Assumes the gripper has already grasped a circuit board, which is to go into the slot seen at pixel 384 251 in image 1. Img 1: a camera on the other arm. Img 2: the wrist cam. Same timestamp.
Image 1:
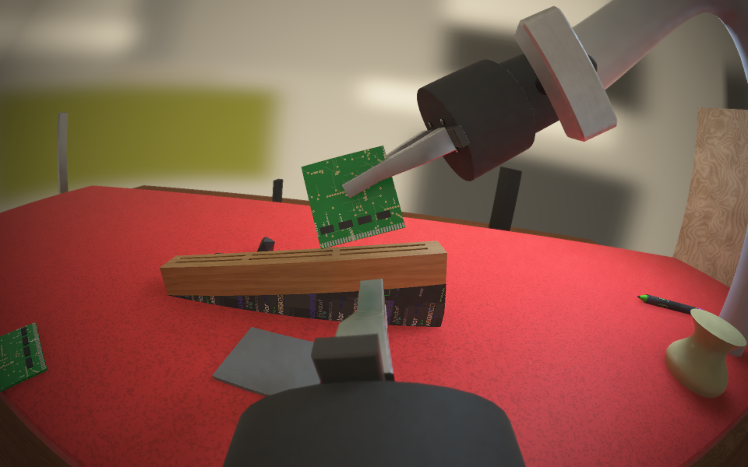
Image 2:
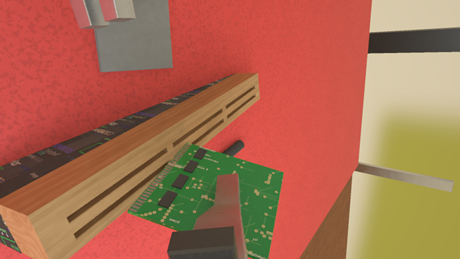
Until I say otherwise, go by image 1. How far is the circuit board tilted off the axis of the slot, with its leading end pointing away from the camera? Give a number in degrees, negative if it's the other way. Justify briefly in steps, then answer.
If it were straight, the circuit board would be seen about 72° from end-on
It's seen about 90° from end-on
Its rear end leans 90 - 72 = 18° farther from the camera, so its leading end points closer to the camera
=> -18
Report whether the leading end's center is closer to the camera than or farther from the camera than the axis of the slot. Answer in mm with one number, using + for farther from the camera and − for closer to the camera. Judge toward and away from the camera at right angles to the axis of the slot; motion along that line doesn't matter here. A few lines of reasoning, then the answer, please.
Image 1: leading end at (363, 238), slot at (384, 251)
Image 2: leading end at (162, 171), slot at (127, 178)
Let g be the gap along the axis, d the offset away from image 1's camera, and s the offset to the right in image 1
s ≈ -14.6 mm
In image 1 it looks 9.8 mm out along the axis: 0.94 g + 0.35 d + 0.01 s = 9.8
In image 2 it looks -7.6 mm across the axis (down is positive): 0.78 d + 0.63 s = -7.6
Solving: g = 9.8 mm, d = 2.0 mm
=> 2.0
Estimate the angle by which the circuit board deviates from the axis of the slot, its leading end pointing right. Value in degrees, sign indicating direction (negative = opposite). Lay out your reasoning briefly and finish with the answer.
Leading end at (363, 238)
50 mm back along its center line: (346, 172)
If it were straight, that would be at (359, 168)
The difference has a component of 14.3 px left
At about 1.41 px/mm, that's 14.3 / 1.41 = 10.1 mm
Its rear end leans asin(10.1 / 50) = 12° that way, so its leading end points right
=> 12
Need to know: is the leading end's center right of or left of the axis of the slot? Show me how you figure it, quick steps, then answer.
Leading end at (363, 238), slot at (384, 251)
Gap along the axis ≈ 9.9 mm
Pushed straight in, it lands at (363, 251)
Its miss has a component of 20.1 px left
Scale that way ≈ 1.38 px/mm
Offset = 20.1 / 1.38 = 14.6 mm
=> left
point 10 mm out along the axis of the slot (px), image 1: (383, 238)
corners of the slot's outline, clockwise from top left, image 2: (67, 217), (167, 147), (168, 151), (69, 223)
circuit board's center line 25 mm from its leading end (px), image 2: (205, 185)
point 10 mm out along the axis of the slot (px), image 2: (141, 181)
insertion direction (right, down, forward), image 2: [-0.88, -0.08, 0.46]
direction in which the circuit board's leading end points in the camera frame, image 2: [-0.95, -0.28, 0.16]
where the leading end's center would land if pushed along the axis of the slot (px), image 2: (148, 168)
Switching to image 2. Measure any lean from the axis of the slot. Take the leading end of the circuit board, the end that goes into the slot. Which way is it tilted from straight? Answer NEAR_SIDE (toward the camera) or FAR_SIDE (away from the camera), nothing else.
NEAR_SIDE
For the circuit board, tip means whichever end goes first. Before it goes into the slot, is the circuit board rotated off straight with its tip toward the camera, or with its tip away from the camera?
It's rotated with its tip toward the camera.
